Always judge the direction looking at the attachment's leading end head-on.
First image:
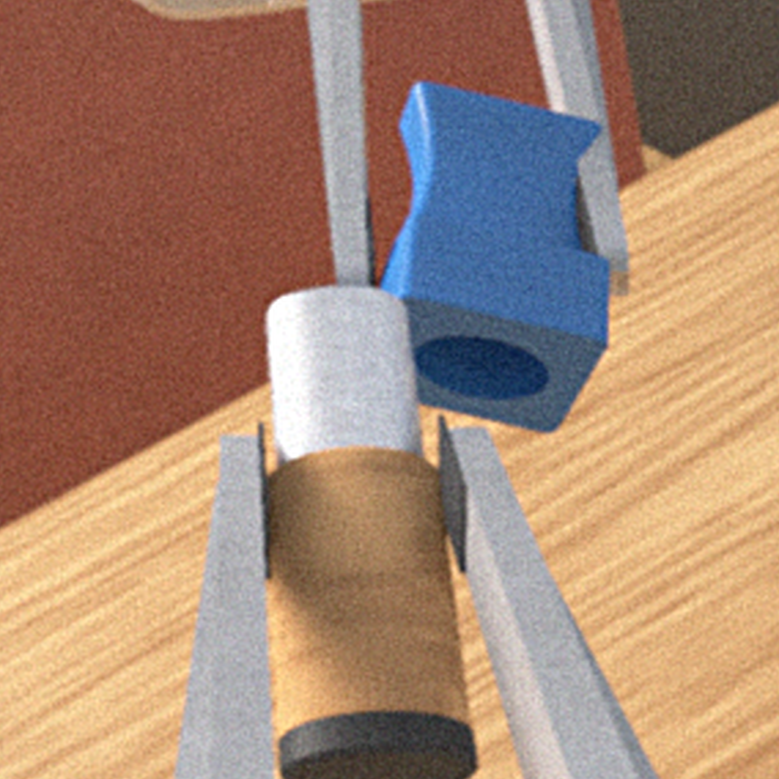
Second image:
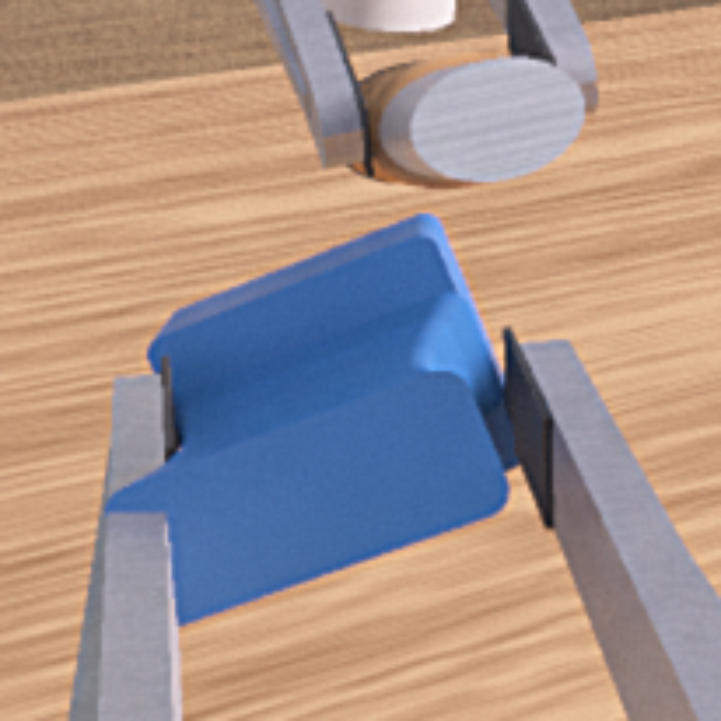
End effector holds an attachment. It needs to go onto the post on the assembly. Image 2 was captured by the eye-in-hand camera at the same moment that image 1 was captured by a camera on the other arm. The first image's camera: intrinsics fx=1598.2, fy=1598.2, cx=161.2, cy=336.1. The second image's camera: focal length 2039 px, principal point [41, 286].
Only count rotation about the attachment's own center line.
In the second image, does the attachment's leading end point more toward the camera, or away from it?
away
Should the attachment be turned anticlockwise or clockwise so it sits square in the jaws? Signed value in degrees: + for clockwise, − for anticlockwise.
-18
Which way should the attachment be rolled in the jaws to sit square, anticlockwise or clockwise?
anticlockwise
